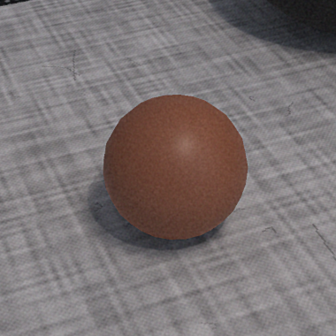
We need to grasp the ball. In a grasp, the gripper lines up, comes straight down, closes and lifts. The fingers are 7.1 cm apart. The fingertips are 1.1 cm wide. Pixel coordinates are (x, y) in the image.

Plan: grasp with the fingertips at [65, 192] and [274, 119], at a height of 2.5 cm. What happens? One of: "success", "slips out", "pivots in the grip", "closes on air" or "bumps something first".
success
